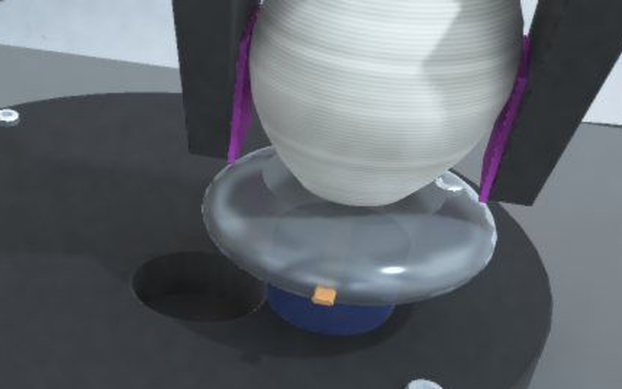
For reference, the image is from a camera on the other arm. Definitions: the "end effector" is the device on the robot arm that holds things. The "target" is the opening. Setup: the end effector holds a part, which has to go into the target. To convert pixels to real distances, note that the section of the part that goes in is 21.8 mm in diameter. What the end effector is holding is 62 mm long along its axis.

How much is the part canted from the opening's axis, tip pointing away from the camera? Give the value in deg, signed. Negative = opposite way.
0

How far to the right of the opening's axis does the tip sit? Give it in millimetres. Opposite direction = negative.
22
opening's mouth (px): (198, 282)
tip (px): (327, 300)
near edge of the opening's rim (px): (189, 318)

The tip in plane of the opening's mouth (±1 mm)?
yes
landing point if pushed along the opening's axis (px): (327, 301)
